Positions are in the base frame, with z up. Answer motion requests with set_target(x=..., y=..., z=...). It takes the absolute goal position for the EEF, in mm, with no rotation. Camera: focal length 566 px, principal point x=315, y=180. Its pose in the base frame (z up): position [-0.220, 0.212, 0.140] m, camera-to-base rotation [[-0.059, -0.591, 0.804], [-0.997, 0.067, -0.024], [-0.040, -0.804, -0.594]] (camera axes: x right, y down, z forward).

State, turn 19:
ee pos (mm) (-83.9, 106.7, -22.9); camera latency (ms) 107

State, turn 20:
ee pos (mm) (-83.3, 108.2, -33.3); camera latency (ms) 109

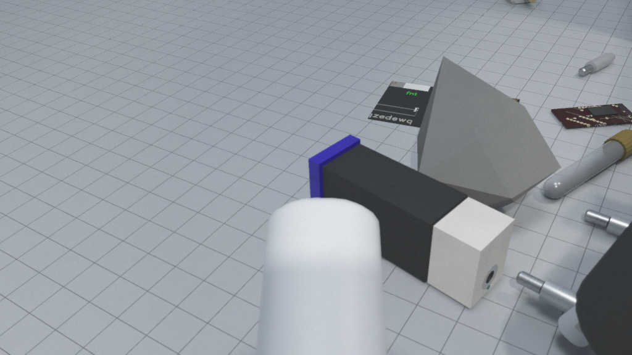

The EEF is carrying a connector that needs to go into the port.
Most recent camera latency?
109 ms
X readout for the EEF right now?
-83.3 mm
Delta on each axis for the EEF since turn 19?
(0.6, 1.5, -10.4)
